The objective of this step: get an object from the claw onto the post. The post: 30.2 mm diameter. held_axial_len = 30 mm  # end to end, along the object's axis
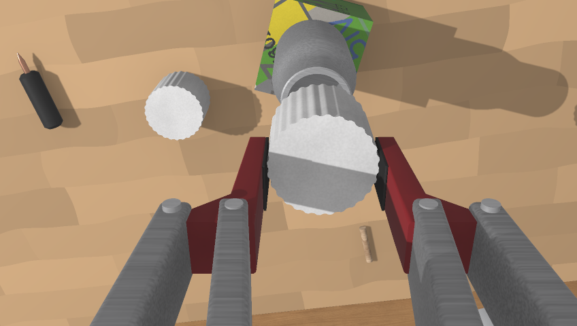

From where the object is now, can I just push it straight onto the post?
Yes. It's lined up and straight, so push it straight on.
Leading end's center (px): x=319, y=130
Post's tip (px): x=316, y=102
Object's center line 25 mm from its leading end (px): x=322, y=160
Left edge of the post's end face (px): x=282, y=106
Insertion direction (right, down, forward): [0.00, -0.45, 0.89]
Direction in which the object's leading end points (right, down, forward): [0.00, -0.45, 0.89]
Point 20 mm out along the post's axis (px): x=318, y=120
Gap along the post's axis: 29.5 mm
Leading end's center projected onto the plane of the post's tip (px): x=316, y=102
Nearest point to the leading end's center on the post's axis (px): x=319, y=130
